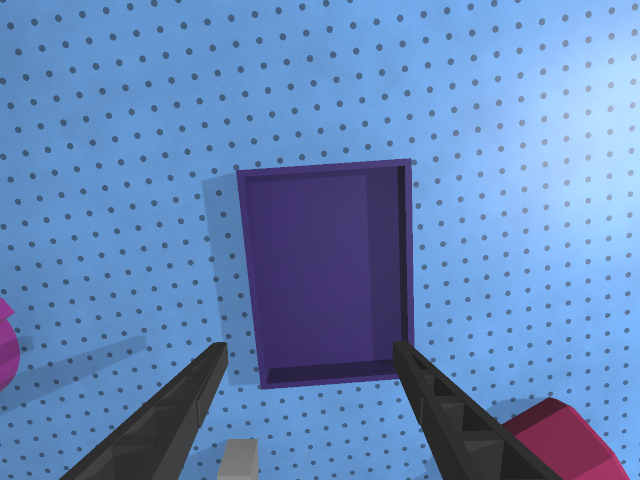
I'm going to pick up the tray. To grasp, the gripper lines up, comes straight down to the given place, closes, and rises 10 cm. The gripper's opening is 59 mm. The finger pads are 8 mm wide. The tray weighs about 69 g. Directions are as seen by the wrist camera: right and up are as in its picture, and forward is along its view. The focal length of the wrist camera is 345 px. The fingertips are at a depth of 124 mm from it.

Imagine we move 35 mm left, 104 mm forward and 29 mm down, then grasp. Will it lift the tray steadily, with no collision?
Yes
